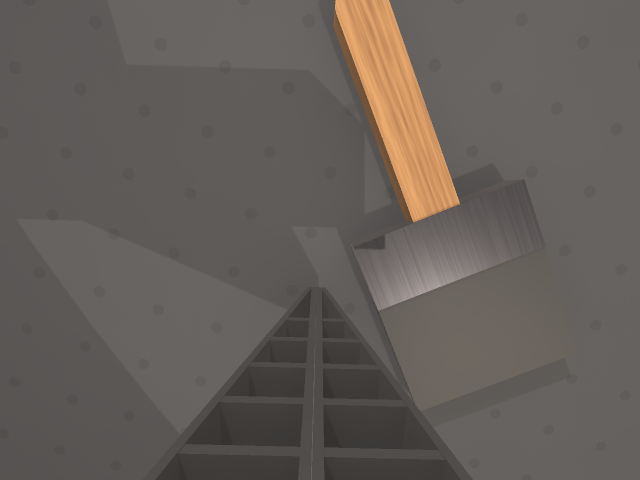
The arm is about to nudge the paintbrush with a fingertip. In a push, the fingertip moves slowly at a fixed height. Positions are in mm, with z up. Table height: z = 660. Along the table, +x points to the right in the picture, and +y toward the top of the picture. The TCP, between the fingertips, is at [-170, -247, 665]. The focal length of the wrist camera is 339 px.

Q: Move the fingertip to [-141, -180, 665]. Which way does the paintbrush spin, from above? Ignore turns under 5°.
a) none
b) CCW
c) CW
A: c
